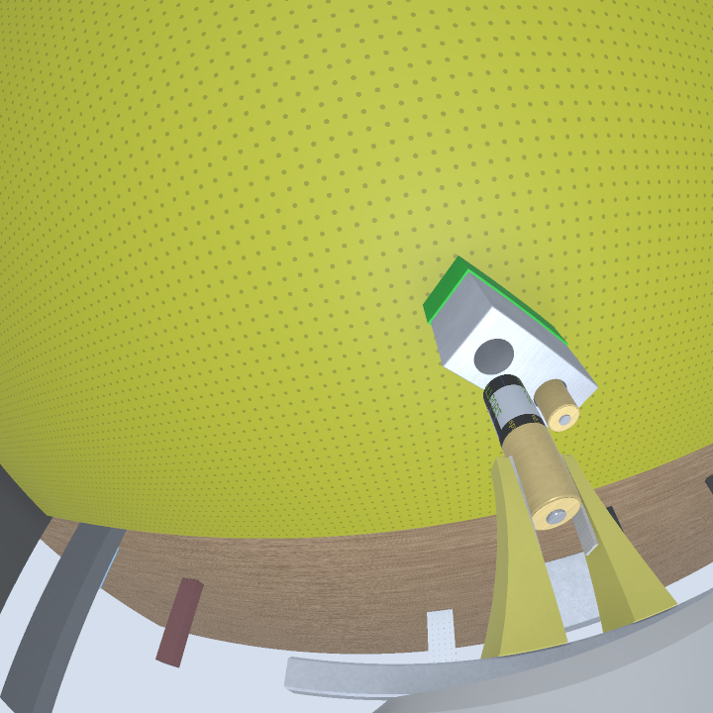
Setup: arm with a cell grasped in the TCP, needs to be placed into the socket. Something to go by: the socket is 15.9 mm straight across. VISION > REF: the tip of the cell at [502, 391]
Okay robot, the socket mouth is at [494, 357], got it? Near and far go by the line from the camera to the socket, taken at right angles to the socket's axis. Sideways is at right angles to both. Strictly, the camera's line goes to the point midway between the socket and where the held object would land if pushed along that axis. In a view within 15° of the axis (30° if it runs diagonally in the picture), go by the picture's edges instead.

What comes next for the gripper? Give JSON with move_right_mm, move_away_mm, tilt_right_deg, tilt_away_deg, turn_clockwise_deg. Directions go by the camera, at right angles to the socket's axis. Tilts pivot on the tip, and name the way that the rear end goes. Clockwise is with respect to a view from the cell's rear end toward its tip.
{"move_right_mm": 2.3, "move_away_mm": -1.1, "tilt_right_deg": -1, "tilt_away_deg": 1, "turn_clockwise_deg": 0}
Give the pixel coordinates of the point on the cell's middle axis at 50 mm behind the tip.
[555, 514]
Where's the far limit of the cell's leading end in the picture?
[509, 405]
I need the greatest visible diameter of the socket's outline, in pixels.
42 px
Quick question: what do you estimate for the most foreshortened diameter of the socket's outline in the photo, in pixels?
34 px
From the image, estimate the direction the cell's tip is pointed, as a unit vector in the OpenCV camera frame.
[0.05, -0.51, 0.86]
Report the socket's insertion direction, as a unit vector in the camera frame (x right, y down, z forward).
[0.06, -0.52, 0.85]
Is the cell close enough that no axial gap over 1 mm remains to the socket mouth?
No
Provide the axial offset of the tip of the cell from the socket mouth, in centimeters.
1.8 cm
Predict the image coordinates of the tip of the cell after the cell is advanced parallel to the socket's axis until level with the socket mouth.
[489, 362]
